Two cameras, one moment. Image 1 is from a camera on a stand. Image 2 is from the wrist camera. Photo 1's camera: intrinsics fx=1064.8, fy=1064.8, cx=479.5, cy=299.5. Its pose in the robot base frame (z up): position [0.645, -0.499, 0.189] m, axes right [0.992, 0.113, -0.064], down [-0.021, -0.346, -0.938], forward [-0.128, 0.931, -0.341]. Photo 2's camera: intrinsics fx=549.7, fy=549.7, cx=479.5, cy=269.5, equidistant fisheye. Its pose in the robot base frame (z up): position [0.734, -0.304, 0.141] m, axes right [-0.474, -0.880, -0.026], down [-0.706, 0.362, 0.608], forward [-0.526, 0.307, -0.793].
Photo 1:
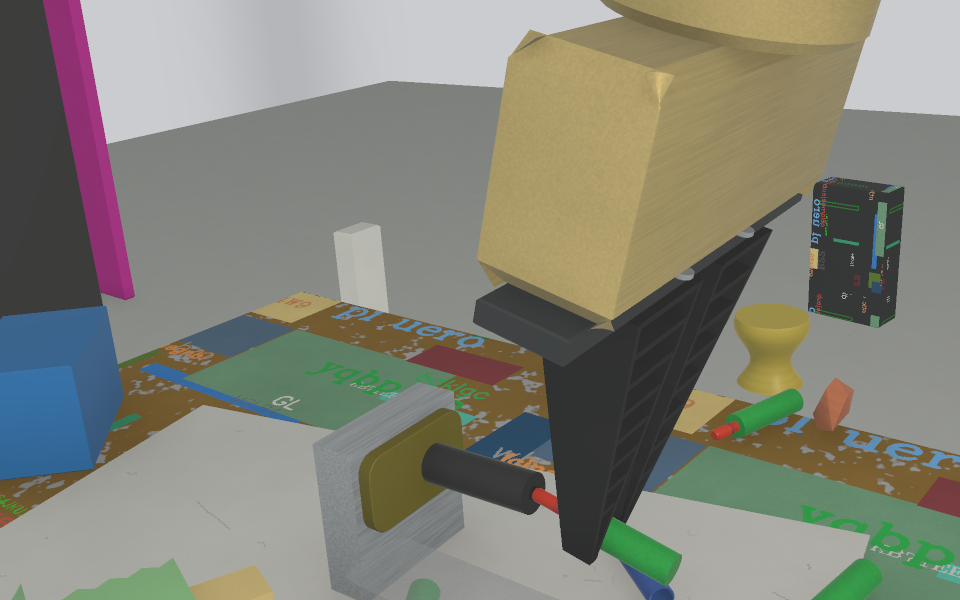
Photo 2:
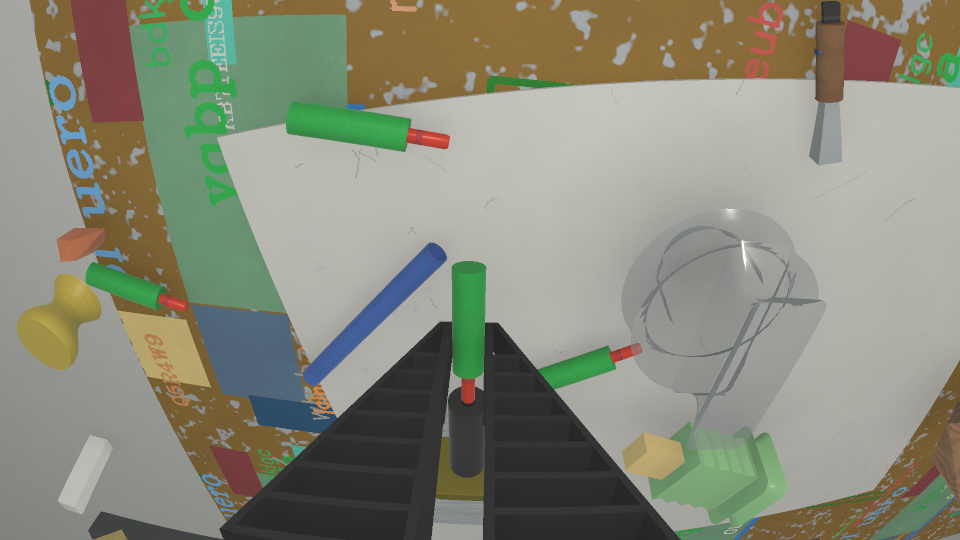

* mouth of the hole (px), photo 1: [533, 493]
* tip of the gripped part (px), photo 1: [534, 493]
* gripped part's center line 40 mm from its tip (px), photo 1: [659, 562]
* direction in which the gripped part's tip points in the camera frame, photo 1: [-0.80, -0.38, 0.46]
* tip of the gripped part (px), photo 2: [468, 400]
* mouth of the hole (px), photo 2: [468, 400]
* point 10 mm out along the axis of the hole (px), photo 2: [468, 379]
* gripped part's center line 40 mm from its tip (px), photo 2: [468, 281]
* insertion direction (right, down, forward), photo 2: [-0.03, 0.79, 0.61]
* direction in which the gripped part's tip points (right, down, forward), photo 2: [-0.01, 0.92, 0.39]
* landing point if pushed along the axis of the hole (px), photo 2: [468, 401]
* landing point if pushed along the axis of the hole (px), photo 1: [533, 492]

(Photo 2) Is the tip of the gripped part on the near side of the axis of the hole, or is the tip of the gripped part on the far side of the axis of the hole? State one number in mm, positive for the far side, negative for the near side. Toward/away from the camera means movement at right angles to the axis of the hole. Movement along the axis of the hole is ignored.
0

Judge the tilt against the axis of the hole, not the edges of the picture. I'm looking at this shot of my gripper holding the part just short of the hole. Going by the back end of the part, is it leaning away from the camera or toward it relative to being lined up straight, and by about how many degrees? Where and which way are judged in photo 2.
Away from the camera, 15°

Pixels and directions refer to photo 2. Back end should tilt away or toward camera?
toward

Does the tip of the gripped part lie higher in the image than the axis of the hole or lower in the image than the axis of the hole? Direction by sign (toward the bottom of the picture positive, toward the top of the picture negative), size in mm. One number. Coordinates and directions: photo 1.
0
